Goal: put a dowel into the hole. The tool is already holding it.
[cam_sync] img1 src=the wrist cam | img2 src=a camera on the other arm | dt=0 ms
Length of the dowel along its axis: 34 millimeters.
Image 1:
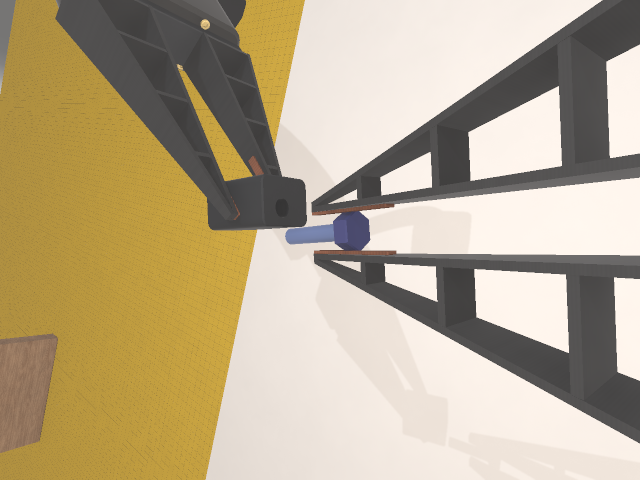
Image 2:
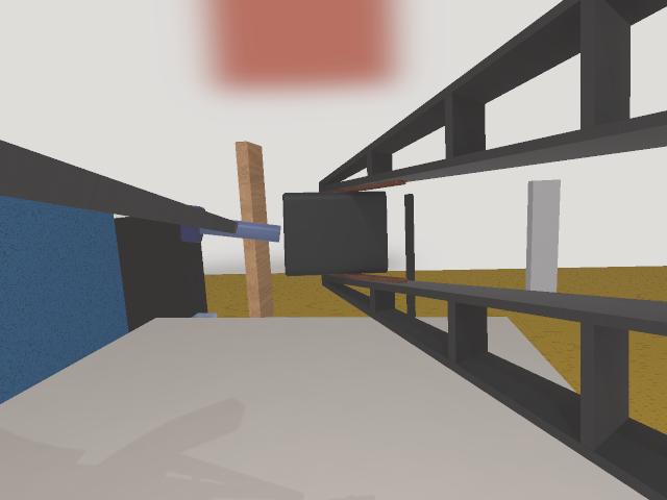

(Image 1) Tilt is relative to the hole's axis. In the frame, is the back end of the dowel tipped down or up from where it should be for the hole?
up

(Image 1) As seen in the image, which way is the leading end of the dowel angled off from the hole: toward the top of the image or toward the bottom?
bottom

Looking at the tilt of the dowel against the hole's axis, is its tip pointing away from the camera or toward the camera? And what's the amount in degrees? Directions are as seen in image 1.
away, 8°

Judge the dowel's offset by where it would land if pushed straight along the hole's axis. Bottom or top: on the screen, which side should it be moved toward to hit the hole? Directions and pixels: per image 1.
top

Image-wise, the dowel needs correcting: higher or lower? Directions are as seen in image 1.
Higher

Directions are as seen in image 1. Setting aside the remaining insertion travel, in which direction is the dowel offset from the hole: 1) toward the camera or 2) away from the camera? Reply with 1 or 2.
2

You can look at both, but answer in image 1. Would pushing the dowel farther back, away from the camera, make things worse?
Yes
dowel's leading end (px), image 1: (291, 236)
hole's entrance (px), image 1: (282, 207)
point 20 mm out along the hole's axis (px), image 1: (323, 203)
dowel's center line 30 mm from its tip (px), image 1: (349, 231)
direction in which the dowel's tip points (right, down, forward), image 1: [-0.71, 0.05, 0.70]
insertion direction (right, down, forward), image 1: [-0.80, 0.03, 0.60]
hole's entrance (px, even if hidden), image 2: (284, 227)
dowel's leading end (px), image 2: (280, 234)
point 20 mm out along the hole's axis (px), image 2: (225, 228)
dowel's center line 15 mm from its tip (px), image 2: (239, 229)
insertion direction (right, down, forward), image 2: [1.00, -0.03, 0.09]
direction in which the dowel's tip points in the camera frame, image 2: [0.99, 0.11, 0.12]
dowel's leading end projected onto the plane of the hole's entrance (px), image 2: (285, 233)
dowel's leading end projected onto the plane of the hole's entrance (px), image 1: (287, 236)

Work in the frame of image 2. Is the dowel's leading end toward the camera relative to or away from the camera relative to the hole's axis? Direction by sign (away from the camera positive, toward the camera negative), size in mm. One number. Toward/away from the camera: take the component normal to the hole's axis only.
11

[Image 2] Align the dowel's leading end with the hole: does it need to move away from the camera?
no
